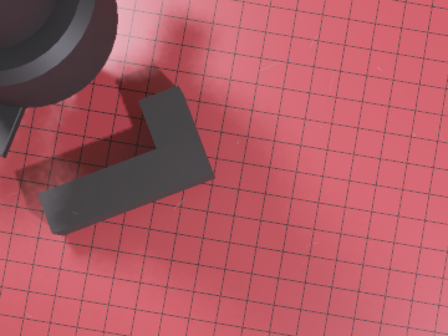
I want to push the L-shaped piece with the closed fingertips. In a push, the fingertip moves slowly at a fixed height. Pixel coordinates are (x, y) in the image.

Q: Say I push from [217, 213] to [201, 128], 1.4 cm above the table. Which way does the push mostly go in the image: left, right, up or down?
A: up

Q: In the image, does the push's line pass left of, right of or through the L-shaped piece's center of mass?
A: Right of it

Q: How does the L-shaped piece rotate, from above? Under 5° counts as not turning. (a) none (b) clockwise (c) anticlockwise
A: c
